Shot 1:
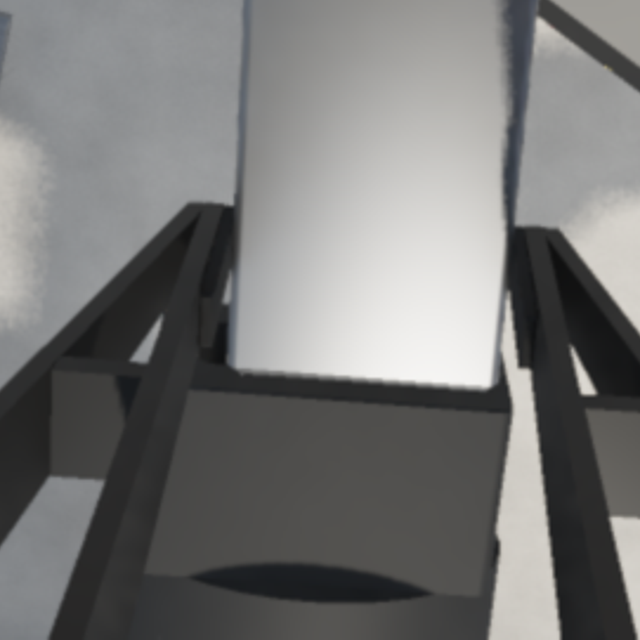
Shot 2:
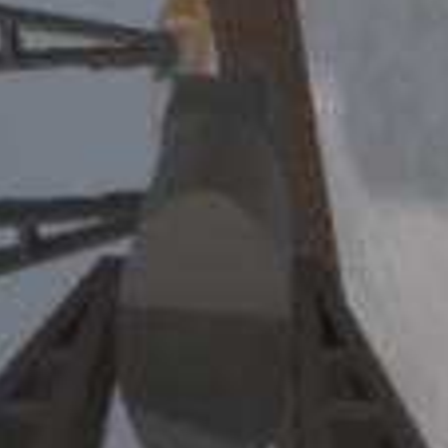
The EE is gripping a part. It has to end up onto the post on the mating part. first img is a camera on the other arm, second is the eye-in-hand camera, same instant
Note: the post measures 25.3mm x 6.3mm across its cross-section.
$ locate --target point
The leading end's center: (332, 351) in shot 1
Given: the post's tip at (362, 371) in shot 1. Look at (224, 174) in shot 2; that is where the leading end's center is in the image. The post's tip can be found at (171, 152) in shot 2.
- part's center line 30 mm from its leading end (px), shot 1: (305, 604)
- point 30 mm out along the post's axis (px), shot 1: (343, 630)
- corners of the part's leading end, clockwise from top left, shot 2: (173, 74), (273, 74), (273, 270), (177, 270)
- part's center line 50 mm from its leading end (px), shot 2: (205, 335)
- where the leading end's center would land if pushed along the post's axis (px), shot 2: (224, 166)
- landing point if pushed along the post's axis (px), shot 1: (335, 317)
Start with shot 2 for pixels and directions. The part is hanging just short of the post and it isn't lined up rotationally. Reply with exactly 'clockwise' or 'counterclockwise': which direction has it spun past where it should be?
clockwise
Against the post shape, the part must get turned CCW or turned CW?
CCW
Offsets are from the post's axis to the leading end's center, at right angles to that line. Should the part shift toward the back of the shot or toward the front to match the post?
Toward the front
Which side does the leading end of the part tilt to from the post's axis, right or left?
right
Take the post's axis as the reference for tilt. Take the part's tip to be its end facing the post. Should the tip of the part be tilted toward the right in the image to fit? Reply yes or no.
no
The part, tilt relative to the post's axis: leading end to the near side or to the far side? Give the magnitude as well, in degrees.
near side, 2 deg
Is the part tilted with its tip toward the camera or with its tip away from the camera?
It's tilted 2° with its tip toward the camera.
